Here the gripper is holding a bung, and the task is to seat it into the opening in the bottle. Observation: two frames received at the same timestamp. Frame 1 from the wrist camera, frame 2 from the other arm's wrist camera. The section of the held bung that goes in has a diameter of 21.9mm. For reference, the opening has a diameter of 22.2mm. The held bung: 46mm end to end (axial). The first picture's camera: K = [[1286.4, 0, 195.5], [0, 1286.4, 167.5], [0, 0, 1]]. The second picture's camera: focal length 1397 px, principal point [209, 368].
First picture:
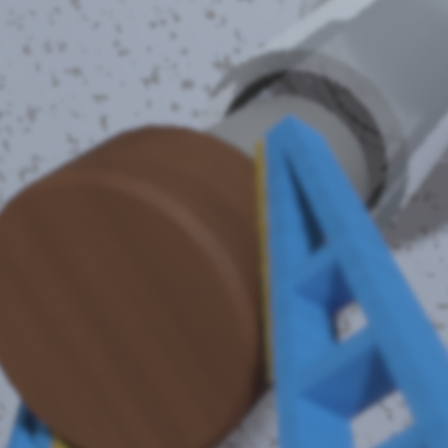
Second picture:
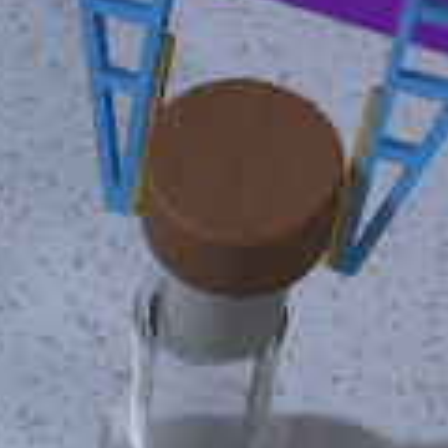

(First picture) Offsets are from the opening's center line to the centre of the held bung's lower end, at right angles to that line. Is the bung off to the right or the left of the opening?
It's off to the left.

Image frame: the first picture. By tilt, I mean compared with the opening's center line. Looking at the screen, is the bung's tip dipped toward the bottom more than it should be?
Yes

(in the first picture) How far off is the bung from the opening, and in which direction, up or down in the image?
2.3 mm down

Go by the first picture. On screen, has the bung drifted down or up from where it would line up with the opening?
Down

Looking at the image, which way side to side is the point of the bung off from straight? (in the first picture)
Right

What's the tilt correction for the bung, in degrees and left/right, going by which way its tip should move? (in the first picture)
2° left

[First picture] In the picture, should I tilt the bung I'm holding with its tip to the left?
Yes
